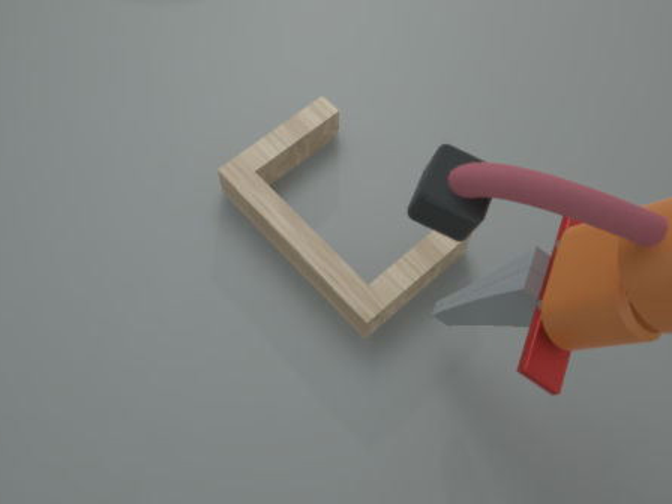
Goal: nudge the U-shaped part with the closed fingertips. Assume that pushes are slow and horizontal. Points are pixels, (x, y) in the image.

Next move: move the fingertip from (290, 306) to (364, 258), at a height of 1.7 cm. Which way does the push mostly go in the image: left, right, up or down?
right

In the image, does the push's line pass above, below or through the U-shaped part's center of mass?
Below it

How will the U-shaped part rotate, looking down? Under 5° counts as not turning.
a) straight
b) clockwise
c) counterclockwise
c
